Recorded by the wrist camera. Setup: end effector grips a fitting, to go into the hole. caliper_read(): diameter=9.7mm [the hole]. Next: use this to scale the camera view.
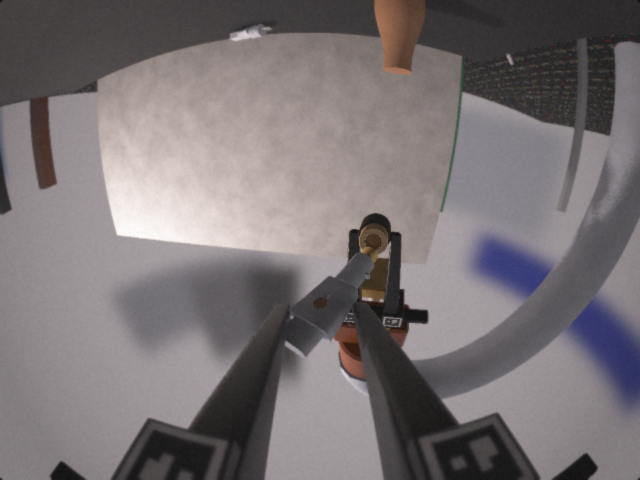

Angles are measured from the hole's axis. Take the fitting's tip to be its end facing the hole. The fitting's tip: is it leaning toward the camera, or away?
toward
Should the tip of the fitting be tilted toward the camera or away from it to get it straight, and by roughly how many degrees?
Away from the camera, 20°
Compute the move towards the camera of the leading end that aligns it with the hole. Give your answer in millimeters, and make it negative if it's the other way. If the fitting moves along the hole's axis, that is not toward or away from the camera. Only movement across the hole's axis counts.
-2
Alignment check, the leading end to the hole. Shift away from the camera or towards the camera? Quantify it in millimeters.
Away, 2 mm
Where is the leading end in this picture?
[370, 253]
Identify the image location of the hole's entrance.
[373, 241]
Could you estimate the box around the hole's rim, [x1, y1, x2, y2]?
[365, 234, 381, 249]
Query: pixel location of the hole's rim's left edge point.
[365, 240]
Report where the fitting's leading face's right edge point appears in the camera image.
[377, 256]
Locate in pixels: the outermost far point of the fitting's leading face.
[370, 259]
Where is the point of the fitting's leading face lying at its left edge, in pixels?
[363, 249]
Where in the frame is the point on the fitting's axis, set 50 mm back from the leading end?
[307, 327]
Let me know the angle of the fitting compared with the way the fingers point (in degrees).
48 deg
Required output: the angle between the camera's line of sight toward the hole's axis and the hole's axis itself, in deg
24 deg
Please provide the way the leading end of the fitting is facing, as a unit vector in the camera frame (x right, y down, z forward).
[0.61, -0.57, 0.56]
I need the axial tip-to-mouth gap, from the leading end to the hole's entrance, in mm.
18 mm
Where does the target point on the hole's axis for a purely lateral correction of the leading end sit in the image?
[370, 256]
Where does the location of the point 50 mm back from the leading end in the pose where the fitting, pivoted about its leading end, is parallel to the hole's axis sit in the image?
[356, 319]
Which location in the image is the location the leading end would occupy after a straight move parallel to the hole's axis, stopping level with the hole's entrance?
[373, 239]
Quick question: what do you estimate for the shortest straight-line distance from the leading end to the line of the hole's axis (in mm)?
2 mm
